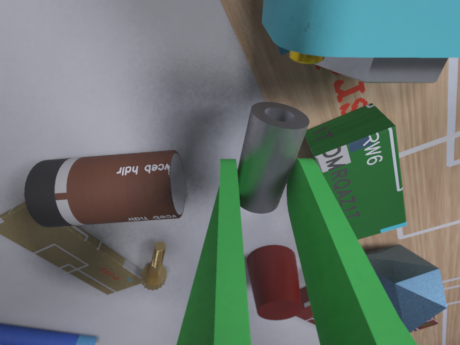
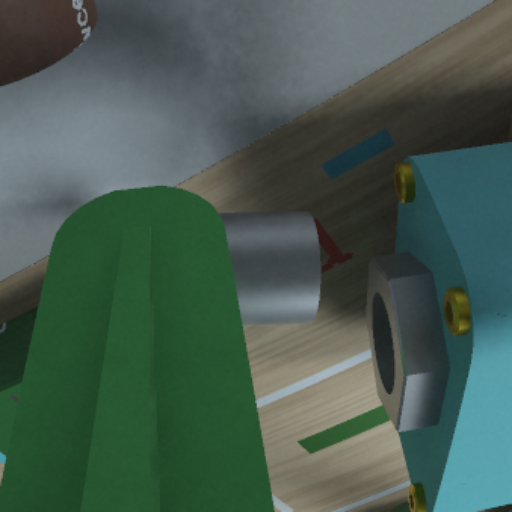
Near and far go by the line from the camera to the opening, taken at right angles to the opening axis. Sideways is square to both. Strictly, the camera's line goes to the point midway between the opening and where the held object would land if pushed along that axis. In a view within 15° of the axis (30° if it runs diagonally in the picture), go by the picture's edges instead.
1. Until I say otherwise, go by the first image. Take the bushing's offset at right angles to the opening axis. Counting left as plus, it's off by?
18.4 mm
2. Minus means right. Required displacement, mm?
-18.4 mm
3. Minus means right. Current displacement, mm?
18.4 mm
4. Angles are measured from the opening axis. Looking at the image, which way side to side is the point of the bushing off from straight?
Right
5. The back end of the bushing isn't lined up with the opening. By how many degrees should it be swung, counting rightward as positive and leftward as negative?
+8°
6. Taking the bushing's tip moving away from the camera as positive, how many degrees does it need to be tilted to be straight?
-4°
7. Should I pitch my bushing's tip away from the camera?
No.
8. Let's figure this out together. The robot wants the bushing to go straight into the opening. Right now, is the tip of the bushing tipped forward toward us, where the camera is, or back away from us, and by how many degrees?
Back away from us, 4 degrees.
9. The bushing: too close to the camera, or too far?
Too close
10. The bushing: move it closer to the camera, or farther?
Farther
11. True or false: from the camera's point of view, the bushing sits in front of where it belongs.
True
